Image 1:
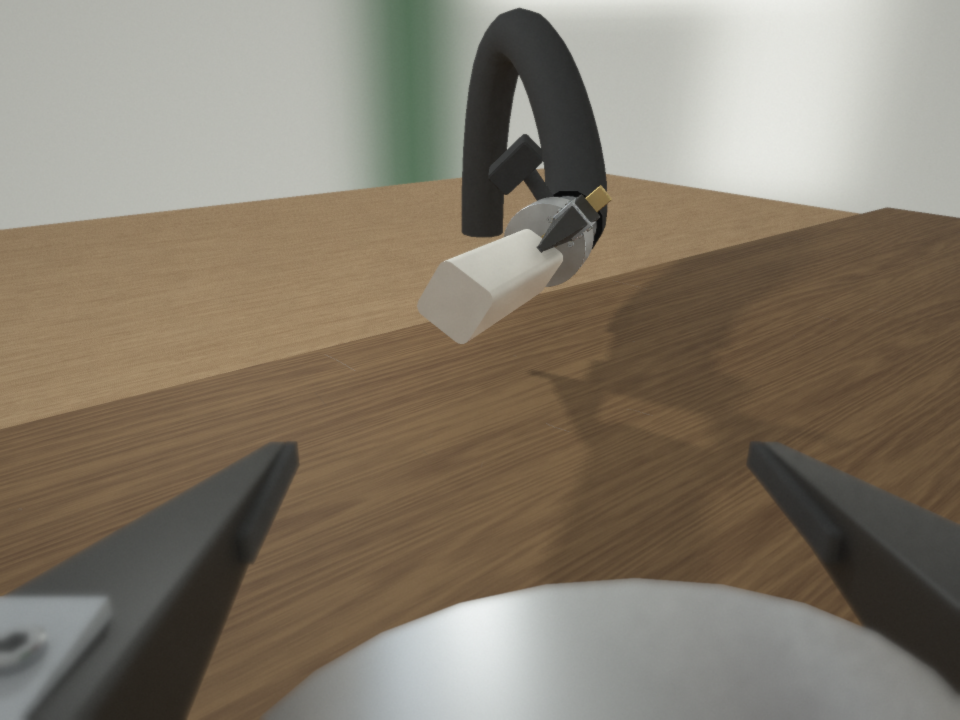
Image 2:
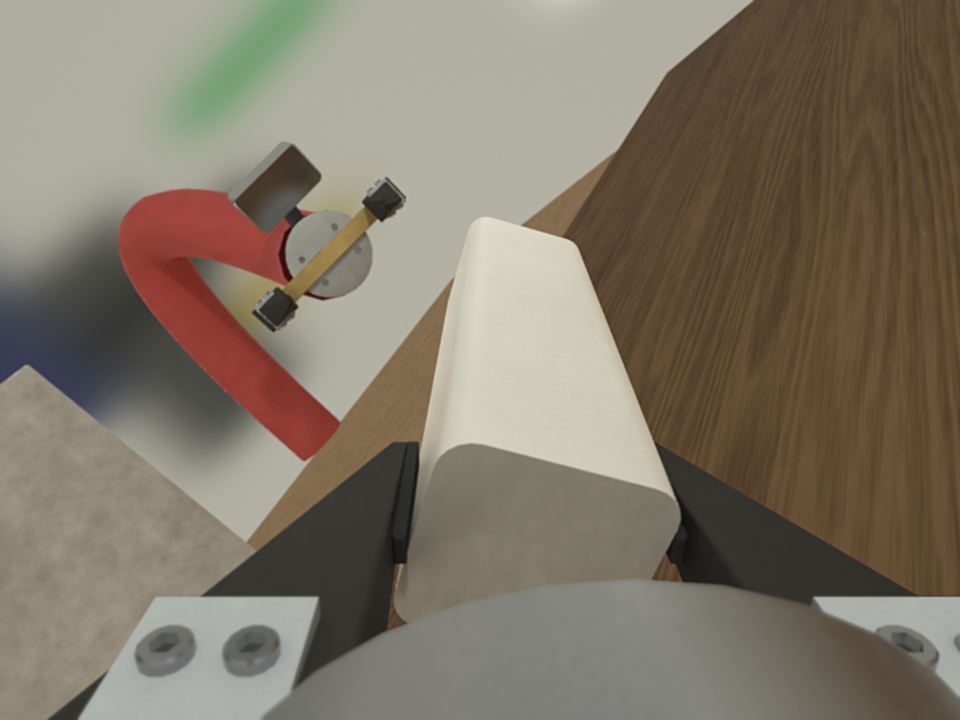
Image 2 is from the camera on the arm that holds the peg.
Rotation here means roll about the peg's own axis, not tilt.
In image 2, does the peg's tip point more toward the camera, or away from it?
Away

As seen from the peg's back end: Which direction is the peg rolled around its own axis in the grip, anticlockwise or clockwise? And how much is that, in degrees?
Clockwise, 15°

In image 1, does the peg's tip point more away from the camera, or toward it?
Toward
